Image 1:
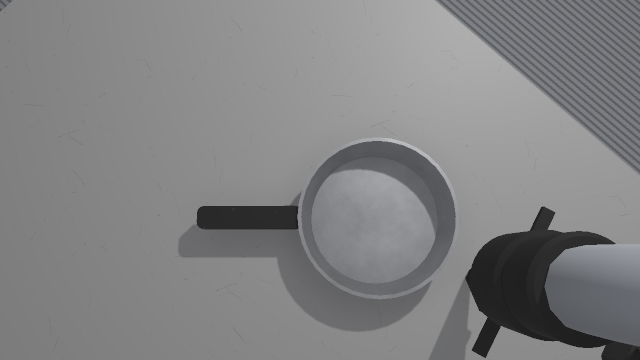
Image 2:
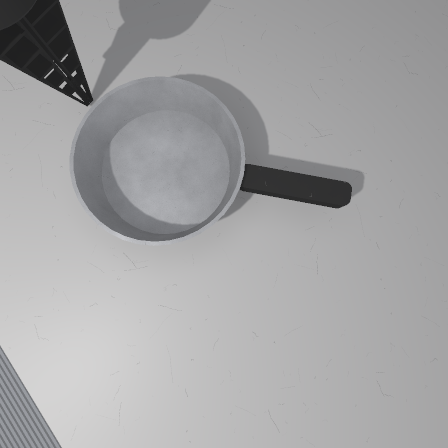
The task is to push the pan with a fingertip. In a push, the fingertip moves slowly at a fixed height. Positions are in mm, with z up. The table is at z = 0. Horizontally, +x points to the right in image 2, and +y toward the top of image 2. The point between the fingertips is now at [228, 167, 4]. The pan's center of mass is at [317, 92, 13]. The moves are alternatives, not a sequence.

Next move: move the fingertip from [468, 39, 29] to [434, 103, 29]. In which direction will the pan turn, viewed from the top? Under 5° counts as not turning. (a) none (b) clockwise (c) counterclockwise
c

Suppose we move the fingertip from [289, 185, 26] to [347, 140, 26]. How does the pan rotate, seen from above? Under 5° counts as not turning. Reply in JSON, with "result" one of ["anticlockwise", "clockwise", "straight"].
{"result": "clockwise"}

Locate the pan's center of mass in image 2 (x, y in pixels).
[170, 168]

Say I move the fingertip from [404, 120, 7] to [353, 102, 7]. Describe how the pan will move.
It slides along with almost no turn.

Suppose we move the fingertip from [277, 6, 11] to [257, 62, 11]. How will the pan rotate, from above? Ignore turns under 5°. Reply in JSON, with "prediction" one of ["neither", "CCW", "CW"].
{"prediction": "CW"}

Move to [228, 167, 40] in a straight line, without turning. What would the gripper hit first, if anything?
Nothing

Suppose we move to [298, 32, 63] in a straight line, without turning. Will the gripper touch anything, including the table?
Yes

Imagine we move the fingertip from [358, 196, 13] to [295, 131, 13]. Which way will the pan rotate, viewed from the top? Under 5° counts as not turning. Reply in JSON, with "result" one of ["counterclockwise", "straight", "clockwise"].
{"result": "counterclockwise"}

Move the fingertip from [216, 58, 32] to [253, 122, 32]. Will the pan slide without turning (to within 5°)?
No

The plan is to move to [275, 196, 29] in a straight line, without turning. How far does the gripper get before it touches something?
All the way
